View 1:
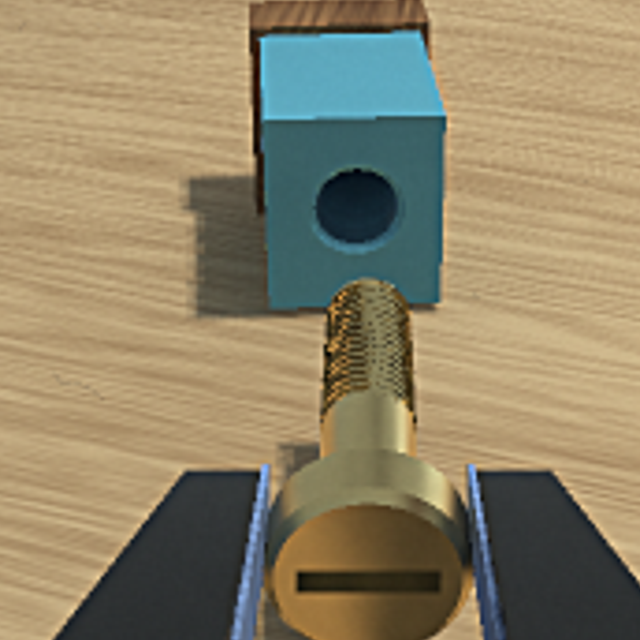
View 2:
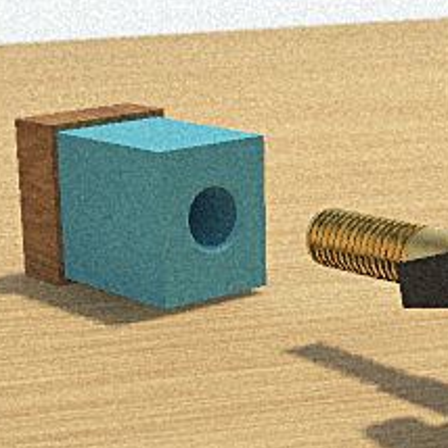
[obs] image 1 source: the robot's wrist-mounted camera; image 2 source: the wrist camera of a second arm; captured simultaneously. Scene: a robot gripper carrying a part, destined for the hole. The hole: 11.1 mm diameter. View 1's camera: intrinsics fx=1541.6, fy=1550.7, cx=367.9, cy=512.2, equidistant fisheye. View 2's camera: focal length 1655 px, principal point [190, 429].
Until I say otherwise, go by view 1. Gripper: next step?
Swing the part's back end 4° right and 2° to the far side, pivoting on its tip. Shift the part 1 mm right and 2 mm to the far side. Then slide it straight in.
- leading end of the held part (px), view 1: [368, 314]
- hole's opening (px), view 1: [357, 209]
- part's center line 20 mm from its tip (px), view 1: [368, 406]
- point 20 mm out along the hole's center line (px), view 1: [368, 283]
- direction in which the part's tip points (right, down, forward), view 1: [0.00, -0.58, 0.81]
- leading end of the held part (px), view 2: [327, 236]
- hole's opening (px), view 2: [216, 217]
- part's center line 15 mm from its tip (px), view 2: [386, 249]
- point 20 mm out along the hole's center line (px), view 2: [290, 234]
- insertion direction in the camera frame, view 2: [-0.62, -0.24, 0.75]
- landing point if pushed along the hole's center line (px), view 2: [212, 210]
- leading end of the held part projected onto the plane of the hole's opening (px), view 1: [351, 200]
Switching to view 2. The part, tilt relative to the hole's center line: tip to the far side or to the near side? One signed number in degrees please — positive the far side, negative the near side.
5
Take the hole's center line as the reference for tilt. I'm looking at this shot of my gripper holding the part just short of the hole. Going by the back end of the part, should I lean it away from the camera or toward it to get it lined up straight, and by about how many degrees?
Away from the camera, 5°
